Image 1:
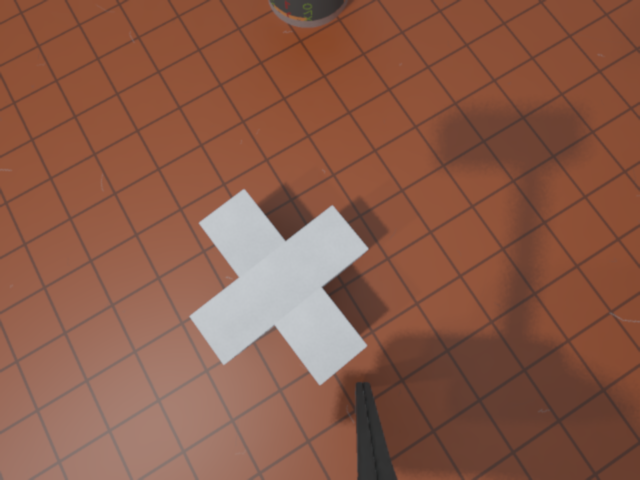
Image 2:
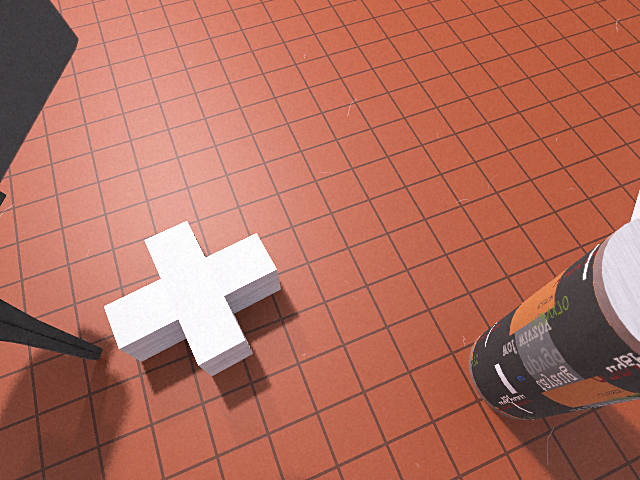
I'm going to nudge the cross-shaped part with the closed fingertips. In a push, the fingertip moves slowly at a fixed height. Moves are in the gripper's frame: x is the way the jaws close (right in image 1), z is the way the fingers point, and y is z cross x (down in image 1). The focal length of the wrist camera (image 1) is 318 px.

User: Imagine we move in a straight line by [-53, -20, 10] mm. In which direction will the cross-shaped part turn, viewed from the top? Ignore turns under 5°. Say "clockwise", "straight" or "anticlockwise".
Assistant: clockwise

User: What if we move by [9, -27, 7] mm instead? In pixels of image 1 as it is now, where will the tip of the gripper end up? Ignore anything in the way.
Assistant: [381, 332]
